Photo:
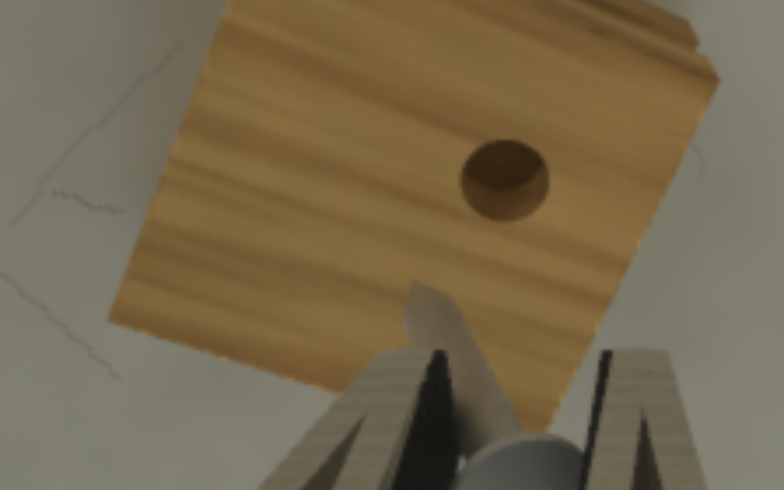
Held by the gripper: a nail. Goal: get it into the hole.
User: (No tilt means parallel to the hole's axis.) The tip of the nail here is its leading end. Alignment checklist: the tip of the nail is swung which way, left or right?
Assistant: left
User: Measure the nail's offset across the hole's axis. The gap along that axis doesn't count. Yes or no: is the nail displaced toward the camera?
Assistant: No
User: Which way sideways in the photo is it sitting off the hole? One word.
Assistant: left
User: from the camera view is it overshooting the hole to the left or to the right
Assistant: to the left
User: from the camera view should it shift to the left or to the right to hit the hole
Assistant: to the right
